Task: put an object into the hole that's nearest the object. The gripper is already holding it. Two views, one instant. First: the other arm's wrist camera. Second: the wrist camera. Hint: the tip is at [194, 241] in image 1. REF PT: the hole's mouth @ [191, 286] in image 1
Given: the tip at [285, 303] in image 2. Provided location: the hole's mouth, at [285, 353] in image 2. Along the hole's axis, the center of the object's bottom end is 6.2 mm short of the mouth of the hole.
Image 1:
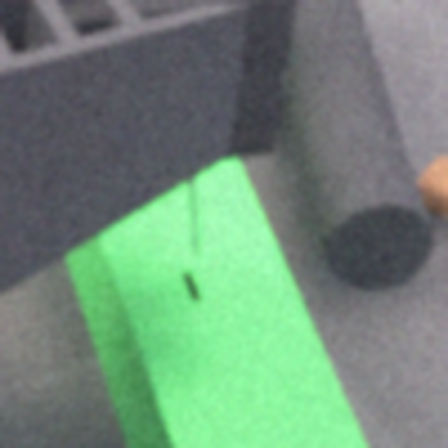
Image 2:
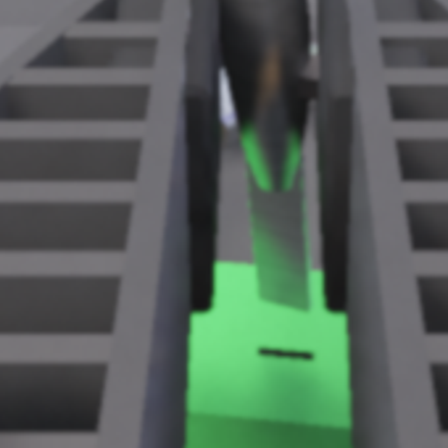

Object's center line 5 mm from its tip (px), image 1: [193, 202]
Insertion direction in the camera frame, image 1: [-0.04, 0.84, 0.54]
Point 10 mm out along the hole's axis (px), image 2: [285, 271]
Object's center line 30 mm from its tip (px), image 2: [264, 28]
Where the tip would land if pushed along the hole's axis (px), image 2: [285, 353]
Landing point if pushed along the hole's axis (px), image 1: [191, 286]

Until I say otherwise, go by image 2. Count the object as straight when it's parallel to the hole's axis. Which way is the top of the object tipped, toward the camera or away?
toward

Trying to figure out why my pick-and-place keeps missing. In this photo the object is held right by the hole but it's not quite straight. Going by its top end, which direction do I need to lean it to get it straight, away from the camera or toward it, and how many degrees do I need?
Away from the camera, 2.2°

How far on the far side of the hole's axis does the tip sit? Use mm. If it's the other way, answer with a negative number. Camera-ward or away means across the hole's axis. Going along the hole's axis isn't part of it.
0.0

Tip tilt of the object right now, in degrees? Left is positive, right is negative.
-2.9°

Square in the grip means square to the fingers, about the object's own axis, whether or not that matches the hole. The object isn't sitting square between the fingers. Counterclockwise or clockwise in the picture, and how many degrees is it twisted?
Clockwise, 22.1°

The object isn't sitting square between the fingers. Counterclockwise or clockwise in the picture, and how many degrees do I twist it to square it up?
Counterclockwise, 22.1°

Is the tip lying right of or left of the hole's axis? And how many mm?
0.0 mm

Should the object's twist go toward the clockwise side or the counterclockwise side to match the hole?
counterclockwise

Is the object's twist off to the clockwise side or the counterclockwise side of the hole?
clockwise
